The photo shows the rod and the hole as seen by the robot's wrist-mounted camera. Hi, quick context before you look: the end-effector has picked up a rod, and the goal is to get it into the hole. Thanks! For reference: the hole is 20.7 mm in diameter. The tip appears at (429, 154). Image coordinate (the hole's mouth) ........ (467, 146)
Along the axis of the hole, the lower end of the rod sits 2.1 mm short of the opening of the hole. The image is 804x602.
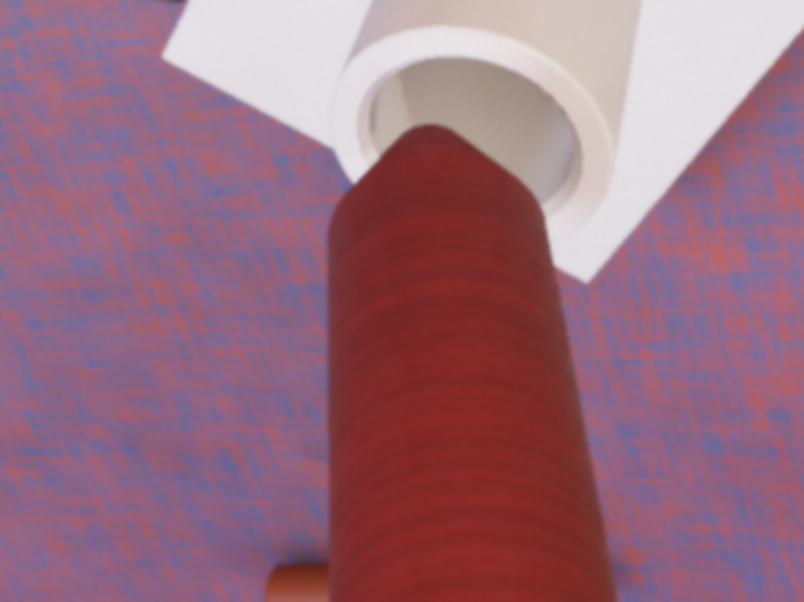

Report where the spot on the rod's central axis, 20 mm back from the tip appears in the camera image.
(443, 303)

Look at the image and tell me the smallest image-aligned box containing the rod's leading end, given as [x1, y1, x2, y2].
[390, 123, 467, 184]

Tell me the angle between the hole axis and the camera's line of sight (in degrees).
43

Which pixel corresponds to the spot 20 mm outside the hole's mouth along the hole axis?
(423, 296)

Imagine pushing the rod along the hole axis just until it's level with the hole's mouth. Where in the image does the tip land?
(433, 140)

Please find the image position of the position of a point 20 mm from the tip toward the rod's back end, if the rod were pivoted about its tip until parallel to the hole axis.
(380, 306)

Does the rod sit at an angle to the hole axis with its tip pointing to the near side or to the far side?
Far side

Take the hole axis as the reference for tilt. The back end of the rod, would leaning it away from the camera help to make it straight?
Yes

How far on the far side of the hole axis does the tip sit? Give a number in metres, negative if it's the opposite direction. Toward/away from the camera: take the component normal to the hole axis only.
0.0006

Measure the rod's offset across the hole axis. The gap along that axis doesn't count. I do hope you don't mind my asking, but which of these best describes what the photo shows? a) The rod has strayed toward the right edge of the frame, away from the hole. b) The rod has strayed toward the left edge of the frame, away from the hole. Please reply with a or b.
b

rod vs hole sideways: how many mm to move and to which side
3.3 mm, right
